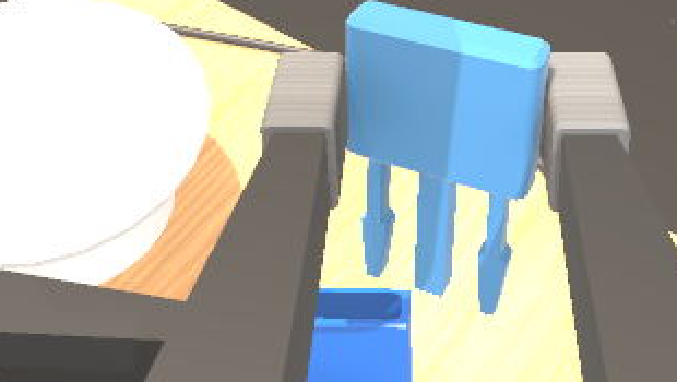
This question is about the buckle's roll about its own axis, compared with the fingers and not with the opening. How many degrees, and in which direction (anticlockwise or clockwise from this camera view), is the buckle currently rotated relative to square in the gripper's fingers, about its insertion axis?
20.5°, clockwise
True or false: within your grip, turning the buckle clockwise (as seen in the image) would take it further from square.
True
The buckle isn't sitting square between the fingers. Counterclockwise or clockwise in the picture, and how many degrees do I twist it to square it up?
Counterclockwise, 20.5°
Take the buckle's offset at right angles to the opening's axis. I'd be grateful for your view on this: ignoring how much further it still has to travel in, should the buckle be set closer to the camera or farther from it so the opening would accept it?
farther
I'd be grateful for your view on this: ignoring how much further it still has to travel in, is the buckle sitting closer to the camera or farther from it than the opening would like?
closer
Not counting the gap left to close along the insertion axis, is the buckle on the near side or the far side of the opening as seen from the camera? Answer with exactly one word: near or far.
near
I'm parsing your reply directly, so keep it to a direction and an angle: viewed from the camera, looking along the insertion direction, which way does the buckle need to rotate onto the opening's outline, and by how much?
counterclockwise 20.5°
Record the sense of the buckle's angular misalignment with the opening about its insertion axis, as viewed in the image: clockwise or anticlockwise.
clockwise
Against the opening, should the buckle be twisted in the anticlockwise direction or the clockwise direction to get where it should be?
anticlockwise
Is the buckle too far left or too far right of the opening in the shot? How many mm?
Right, 16.8 mm
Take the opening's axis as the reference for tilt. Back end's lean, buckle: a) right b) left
a
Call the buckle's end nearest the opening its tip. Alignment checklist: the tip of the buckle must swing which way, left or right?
right
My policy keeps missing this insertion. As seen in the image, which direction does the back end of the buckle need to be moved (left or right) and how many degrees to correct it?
Left, 2.8 degrees
